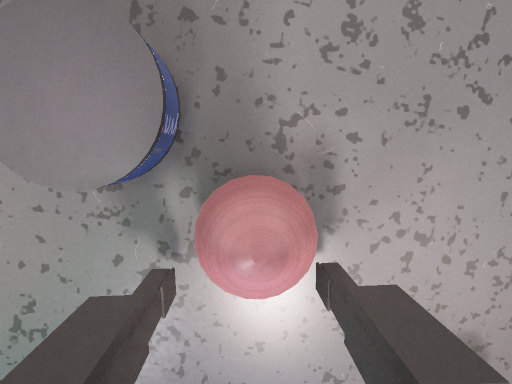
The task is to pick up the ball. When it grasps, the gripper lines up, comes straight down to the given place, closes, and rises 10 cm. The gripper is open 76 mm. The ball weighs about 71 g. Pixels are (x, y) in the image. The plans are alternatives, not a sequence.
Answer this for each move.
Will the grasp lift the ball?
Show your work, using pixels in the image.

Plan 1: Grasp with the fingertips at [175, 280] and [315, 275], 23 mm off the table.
Way in: clear.
The fingers overlap it by 32 mm from their tips.
They only catch its edge, so the first finger pushes it aside.
Answer: No

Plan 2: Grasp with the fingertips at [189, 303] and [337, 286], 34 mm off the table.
Way in: clear.
The fingers overlap it by 16 mm from their tips.
They meet a corner or a slope.
That's too steep for friction to hold.
Answer: No
